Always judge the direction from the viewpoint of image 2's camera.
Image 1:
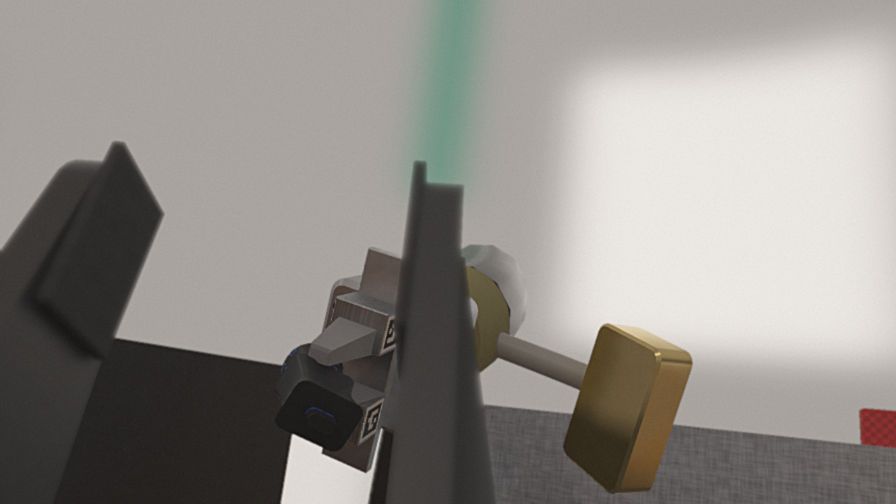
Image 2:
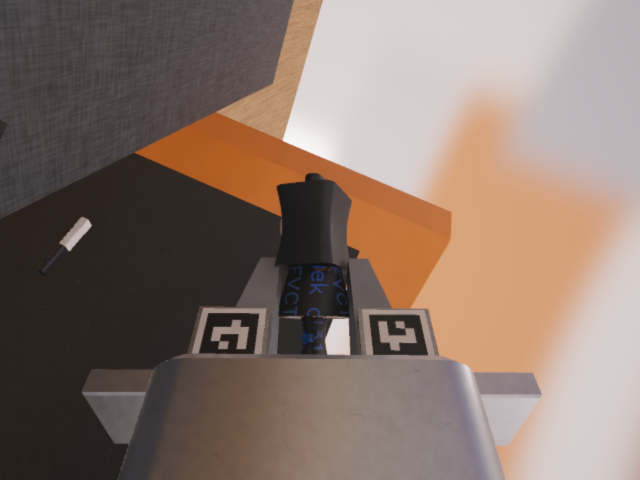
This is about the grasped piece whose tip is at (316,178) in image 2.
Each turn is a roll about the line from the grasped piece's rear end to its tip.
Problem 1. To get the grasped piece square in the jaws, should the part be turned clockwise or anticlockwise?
Clockwise
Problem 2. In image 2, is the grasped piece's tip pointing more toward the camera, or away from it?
Away
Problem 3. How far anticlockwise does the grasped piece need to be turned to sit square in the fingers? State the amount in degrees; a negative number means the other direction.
-20
